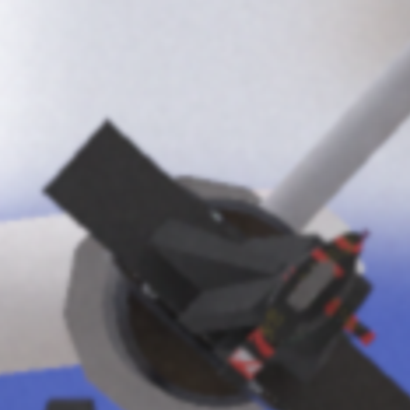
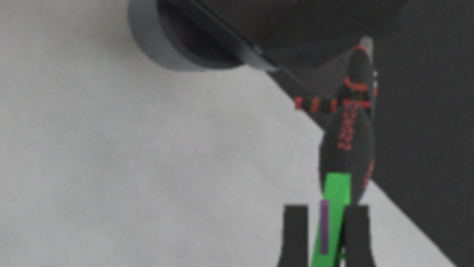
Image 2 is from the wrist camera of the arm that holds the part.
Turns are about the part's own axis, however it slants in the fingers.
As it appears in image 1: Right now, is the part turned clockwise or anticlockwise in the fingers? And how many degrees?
0 degrees

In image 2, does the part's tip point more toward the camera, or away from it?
away
